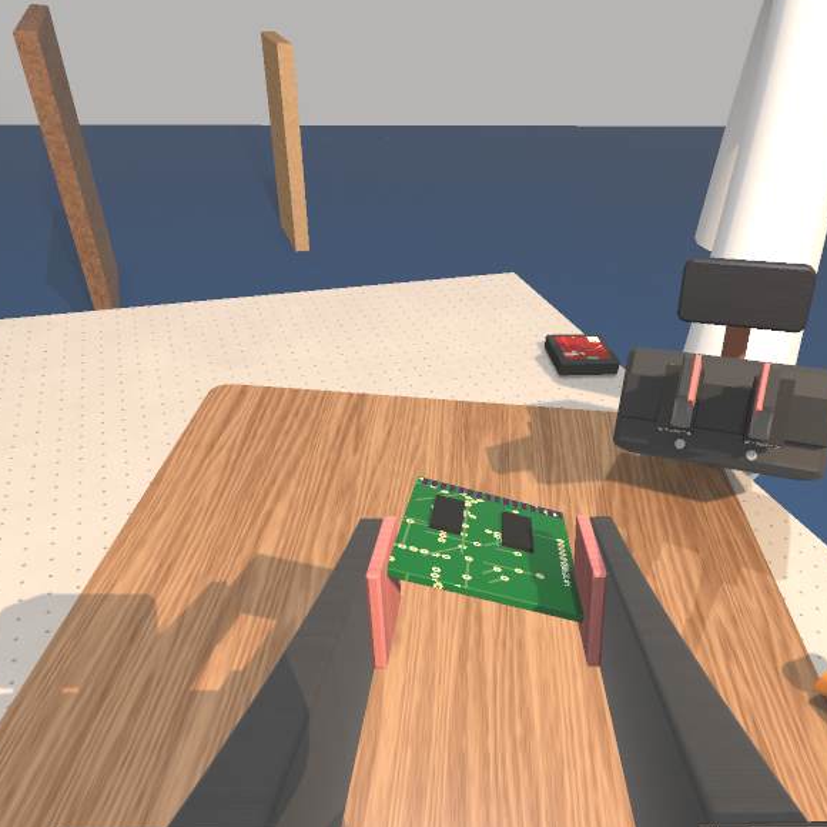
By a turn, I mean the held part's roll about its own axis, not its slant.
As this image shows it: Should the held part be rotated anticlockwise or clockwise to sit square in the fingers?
Anticlockwise
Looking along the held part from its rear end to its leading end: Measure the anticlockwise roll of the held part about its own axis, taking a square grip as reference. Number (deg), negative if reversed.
-15.1
